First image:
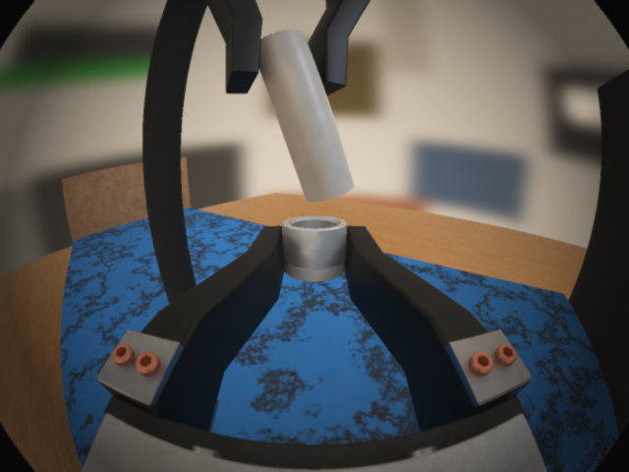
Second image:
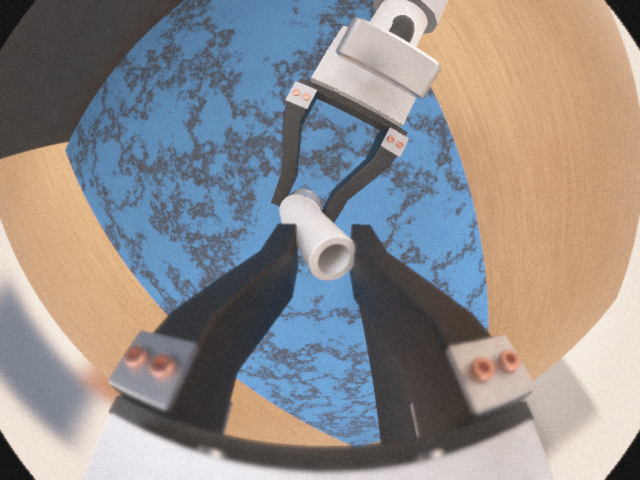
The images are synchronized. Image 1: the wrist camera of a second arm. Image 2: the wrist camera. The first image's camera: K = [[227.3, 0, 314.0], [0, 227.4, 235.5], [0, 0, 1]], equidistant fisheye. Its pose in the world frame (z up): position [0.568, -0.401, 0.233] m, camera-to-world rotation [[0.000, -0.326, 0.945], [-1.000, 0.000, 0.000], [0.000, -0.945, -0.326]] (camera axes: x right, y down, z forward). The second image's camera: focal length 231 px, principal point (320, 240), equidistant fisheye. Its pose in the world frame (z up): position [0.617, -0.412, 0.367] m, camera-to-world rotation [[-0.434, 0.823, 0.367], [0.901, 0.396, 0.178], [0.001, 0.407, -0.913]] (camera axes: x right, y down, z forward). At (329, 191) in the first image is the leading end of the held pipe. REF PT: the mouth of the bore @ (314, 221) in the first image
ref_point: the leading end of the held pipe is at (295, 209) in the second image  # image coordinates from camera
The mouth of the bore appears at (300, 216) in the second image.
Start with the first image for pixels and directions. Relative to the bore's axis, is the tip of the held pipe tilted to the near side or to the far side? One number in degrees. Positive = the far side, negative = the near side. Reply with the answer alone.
10
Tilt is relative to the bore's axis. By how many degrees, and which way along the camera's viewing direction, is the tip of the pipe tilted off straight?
10° away from the camera
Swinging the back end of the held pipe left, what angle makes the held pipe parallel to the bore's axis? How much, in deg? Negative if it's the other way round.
-18
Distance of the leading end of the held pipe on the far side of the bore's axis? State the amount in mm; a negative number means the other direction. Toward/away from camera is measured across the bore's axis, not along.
-8
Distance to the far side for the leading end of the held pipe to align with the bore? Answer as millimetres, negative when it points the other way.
8
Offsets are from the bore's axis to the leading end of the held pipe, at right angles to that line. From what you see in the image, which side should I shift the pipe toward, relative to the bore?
The left
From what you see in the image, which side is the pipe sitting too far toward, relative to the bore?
The right
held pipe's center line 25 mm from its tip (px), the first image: (311, 134)
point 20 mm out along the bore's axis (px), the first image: (314, 179)
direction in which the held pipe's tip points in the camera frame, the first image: [0.31, 0.86, 0.42]
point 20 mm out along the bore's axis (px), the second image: (298, 227)
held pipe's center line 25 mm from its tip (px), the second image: (305, 222)
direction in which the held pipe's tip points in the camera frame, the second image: [-0.33, -0.41, 0.85]
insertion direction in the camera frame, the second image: [0.02, -0.45, 0.89]
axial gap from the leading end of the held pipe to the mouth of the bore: 15 mm
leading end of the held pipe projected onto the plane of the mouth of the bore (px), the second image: (297, 203)
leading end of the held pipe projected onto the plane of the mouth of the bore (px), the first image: (329, 226)
